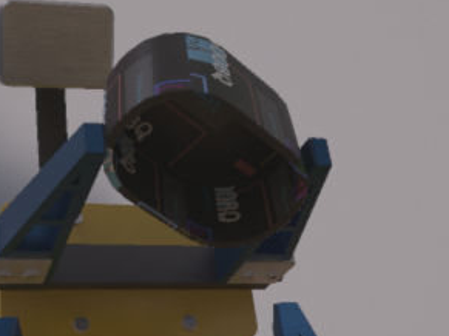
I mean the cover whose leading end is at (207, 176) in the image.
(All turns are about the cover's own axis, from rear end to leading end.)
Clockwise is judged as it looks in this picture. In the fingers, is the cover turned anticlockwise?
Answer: no
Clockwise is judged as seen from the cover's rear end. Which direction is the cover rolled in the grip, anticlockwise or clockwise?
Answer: anticlockwise
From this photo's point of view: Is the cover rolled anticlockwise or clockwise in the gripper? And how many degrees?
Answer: 30° clockwise
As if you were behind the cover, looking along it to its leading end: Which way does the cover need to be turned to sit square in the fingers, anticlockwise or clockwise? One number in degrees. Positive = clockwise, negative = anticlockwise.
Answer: +30
